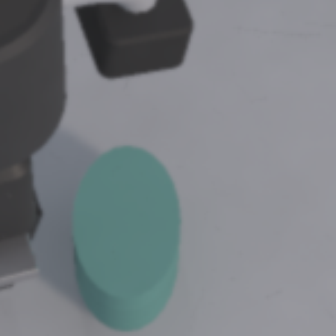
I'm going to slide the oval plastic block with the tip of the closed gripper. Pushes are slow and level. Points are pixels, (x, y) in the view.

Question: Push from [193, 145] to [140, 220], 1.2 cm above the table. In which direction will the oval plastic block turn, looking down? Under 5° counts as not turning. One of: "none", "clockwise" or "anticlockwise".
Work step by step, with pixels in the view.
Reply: In the view, it goes mostly down.
The center of mass is at [126, 238].
The push's line passes through the center of mass.
Pushing down, through the center of mass, slides it with almost no turn.
Answer: none
